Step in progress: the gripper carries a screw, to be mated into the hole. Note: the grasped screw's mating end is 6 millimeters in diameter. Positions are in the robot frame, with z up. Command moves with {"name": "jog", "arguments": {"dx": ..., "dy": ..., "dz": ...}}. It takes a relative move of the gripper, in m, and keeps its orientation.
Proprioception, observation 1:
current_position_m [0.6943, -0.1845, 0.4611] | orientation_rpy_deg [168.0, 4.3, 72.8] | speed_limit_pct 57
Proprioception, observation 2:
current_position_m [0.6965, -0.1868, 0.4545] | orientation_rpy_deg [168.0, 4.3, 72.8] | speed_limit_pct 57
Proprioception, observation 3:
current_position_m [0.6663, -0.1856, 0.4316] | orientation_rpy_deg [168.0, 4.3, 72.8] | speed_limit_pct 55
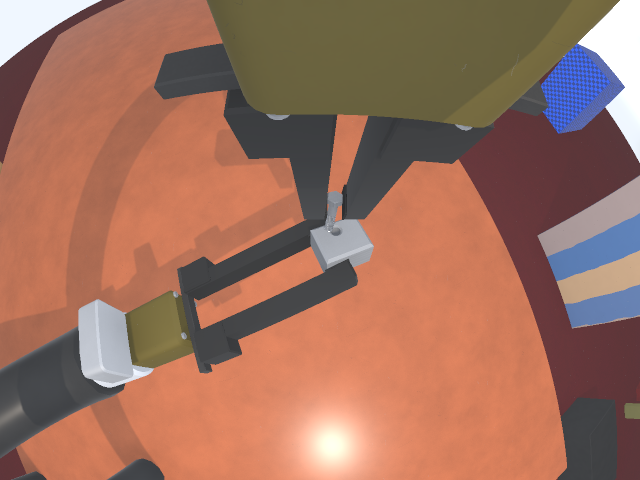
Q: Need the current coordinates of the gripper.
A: [0.6663, -0.1856, 0.4316]
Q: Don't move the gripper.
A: {"name": "jog", "arguments": {"dx": 0.0000, "dy": 0.0000, "dz": 0.0000}}
